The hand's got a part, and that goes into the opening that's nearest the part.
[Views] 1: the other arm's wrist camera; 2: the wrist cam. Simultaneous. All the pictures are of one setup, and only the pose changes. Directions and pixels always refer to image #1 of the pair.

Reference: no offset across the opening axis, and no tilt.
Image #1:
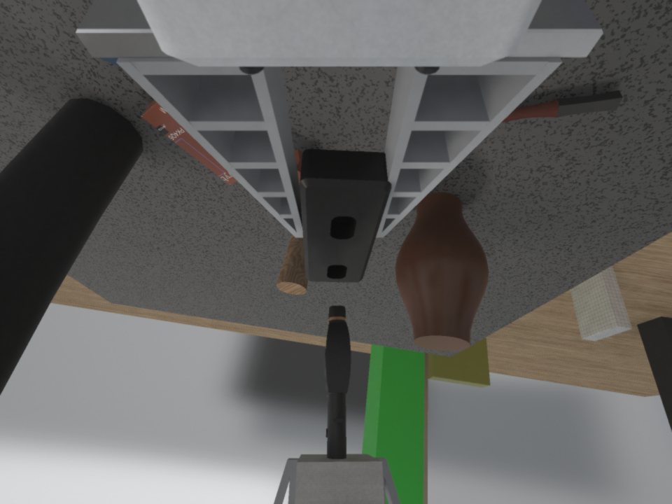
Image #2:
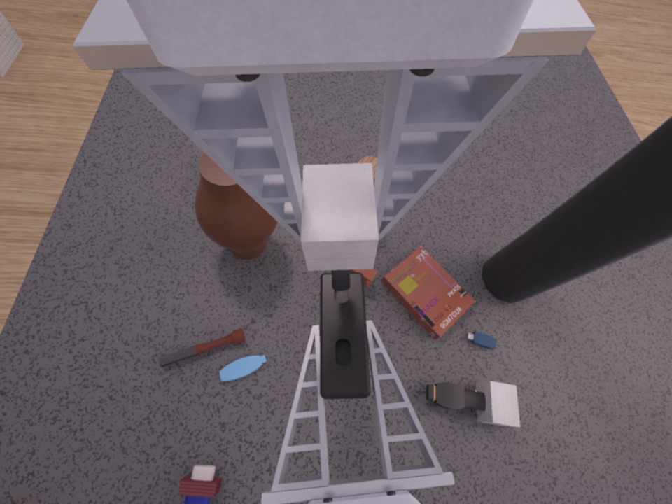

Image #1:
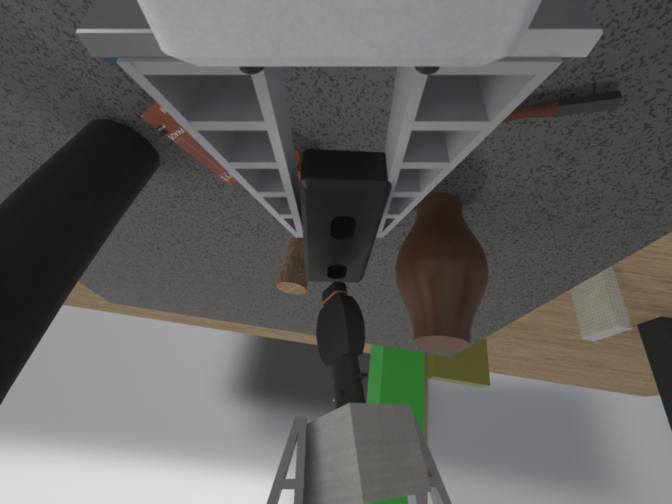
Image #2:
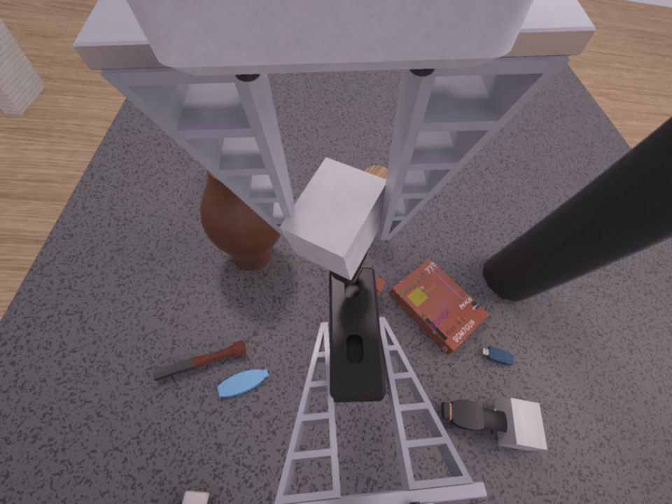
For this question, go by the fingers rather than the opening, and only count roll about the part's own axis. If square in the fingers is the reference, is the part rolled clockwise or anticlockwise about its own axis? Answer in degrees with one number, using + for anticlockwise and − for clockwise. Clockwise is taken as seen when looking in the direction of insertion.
-31
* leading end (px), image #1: (333, 288)
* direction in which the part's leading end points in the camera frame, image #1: [-0.13, -0.78, 0.61]

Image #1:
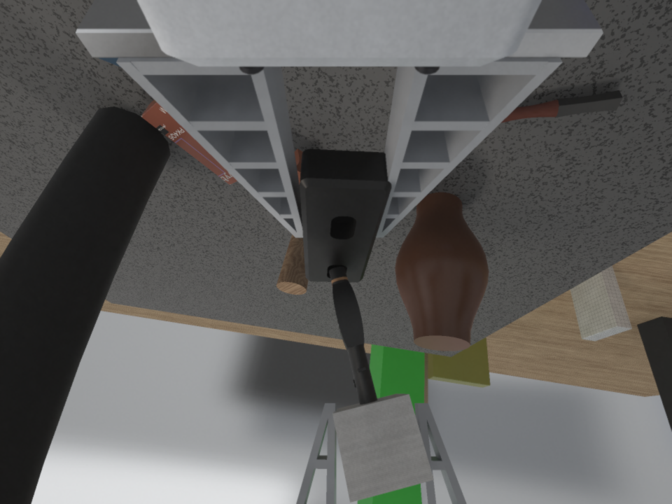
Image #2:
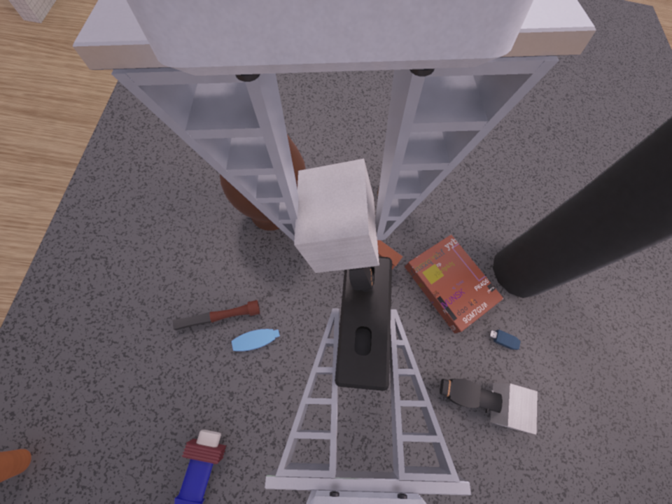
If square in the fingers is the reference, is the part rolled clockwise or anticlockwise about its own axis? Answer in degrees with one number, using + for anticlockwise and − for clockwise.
-1
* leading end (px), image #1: (337, 272)
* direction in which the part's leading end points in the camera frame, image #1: [-0.22, -0.89, 0.40]

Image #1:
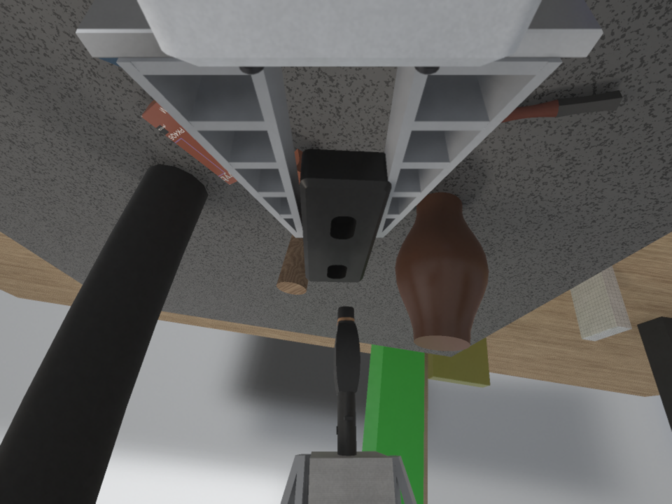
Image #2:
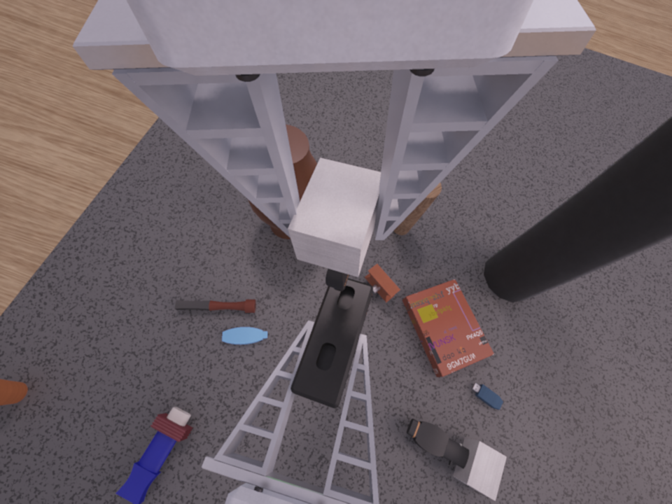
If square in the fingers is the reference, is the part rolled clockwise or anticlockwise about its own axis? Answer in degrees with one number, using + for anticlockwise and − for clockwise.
-19
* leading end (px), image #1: (345, 311)
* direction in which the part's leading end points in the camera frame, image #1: [0.00, -0.88, 0.48]

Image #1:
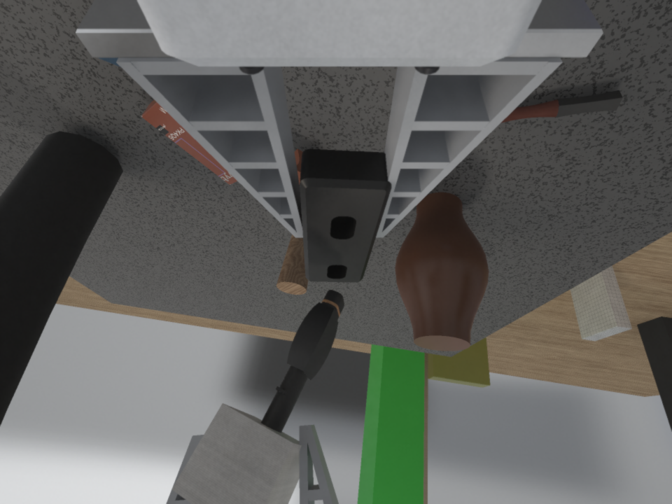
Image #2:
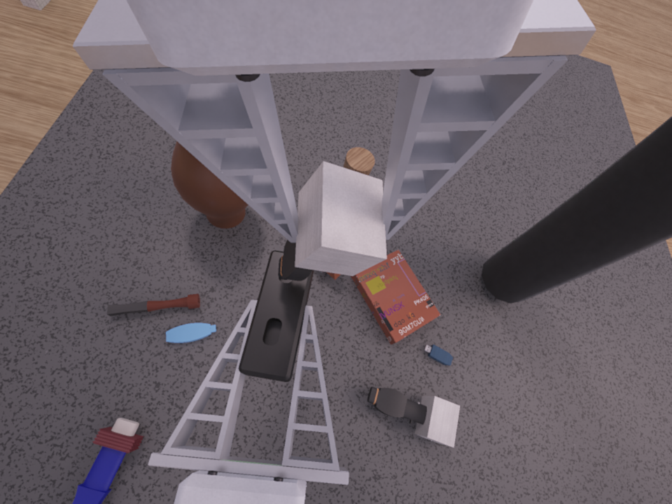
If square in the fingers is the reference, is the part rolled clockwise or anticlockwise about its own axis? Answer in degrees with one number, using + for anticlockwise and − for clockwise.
-2
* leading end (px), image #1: (336, 297)
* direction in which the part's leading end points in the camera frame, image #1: [0.42, -0.78, 0.47]

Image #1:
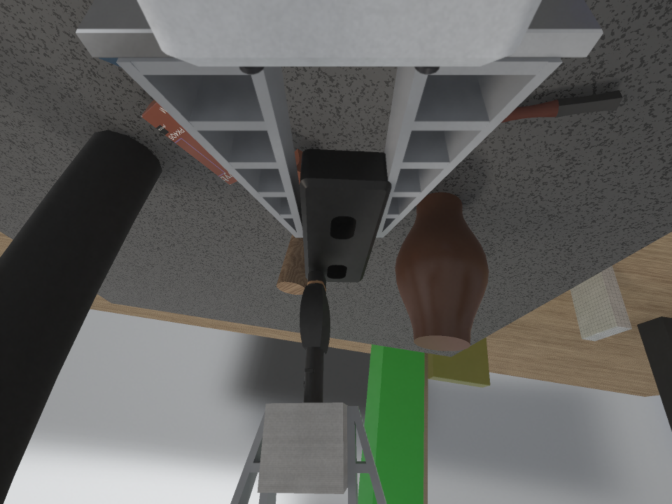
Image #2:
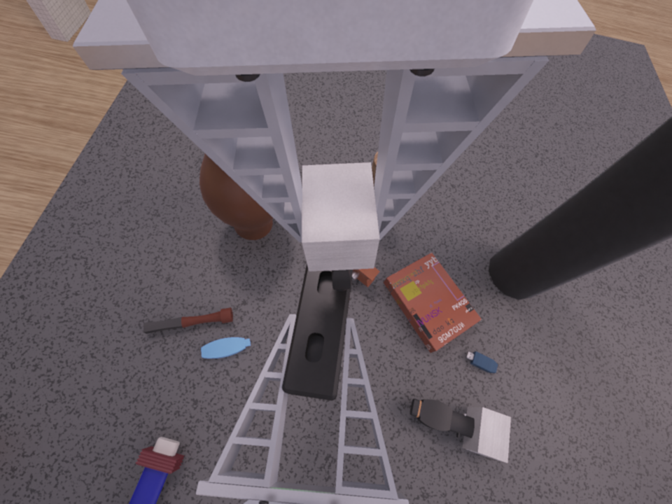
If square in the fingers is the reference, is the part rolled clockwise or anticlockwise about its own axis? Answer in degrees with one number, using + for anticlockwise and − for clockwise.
+1
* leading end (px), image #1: (317, 276)
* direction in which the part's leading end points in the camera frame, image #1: [0.00, -0.88, 0.48]
